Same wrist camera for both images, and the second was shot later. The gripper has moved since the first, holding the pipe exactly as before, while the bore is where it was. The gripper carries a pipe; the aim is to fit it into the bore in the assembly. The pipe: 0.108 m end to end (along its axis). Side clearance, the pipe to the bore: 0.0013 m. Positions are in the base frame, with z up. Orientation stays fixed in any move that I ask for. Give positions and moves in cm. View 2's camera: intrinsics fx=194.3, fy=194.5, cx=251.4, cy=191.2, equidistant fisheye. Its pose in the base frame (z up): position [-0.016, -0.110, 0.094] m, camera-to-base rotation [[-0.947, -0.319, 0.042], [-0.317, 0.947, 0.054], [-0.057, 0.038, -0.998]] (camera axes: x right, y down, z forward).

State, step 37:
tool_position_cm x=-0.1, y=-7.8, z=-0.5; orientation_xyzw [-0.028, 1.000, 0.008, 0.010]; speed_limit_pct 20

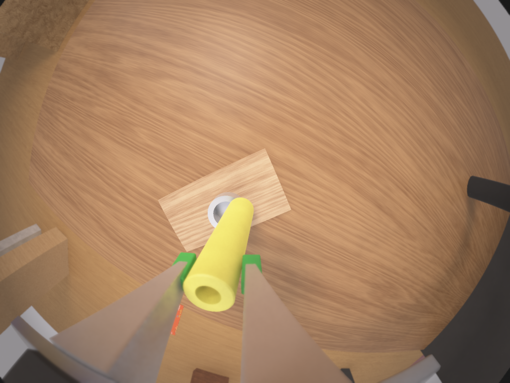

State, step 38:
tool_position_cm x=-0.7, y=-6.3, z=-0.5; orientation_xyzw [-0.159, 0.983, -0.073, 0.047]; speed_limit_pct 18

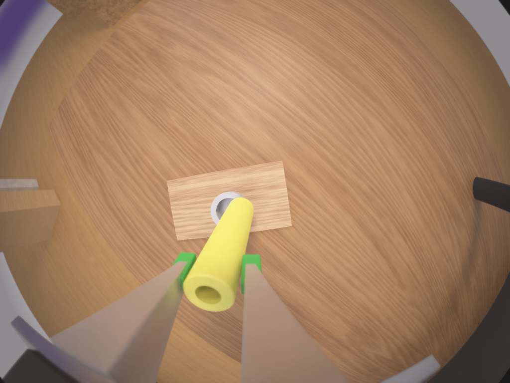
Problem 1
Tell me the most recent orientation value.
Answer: [-0.159, 0.983, -0.073, 0.047]

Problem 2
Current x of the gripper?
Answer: -0.7 cm

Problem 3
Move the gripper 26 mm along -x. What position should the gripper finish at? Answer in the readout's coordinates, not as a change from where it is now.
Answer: x=-3.3, y=-6.3, z=-0.5
